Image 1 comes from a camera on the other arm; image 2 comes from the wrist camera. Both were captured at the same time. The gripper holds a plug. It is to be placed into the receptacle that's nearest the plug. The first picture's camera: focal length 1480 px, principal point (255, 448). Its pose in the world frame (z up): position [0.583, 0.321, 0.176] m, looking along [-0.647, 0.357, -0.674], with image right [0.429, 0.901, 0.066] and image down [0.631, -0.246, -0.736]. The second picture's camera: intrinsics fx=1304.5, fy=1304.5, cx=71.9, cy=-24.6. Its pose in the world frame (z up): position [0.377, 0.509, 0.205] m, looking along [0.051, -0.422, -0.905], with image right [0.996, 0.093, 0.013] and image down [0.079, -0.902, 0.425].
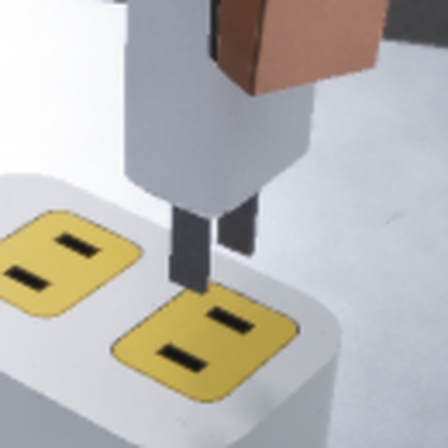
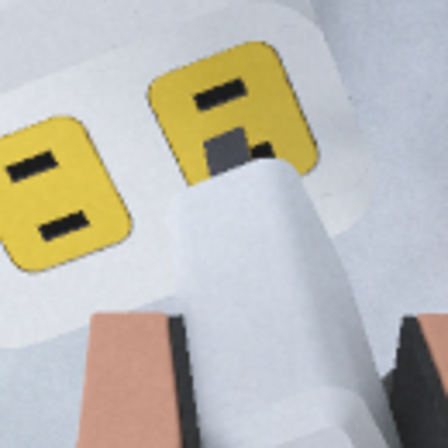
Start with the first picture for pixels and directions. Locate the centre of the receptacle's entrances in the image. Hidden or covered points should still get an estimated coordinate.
(206, 338)
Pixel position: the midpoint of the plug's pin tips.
(212, 269)
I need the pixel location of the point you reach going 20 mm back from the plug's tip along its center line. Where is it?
(218, 156)
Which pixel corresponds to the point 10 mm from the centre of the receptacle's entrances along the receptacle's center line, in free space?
(209, 288)
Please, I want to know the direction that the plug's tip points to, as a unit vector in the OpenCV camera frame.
[-0.07, 0.74, 0.67]
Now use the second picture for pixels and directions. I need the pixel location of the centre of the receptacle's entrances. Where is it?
(234, 126)
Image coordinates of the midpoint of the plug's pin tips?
(240, 168)
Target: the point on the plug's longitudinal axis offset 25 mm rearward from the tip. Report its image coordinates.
(264, 273)
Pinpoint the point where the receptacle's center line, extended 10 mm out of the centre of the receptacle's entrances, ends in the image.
(242, 161)
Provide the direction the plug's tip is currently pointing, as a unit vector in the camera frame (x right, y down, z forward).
[-0.01, -0.42, 0.91]
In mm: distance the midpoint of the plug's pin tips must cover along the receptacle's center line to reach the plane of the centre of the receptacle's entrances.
13.0 mm
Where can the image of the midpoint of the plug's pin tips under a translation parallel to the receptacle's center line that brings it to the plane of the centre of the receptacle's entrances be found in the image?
(230, 122)
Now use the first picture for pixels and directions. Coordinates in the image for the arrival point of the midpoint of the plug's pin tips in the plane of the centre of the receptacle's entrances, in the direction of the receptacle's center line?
(208, 335)
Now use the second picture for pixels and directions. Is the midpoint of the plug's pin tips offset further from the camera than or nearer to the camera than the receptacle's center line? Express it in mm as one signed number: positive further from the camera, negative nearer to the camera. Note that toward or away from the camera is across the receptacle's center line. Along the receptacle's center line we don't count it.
-0.9
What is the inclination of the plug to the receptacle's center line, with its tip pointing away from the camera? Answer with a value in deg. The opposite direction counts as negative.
0
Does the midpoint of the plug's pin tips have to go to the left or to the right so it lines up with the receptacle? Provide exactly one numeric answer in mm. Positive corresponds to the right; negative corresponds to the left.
0.5
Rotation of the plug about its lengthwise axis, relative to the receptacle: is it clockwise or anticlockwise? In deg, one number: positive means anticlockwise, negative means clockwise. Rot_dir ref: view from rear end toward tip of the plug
2
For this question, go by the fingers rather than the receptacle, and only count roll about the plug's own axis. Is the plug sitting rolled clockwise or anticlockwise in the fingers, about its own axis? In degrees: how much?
27° anticlockwise
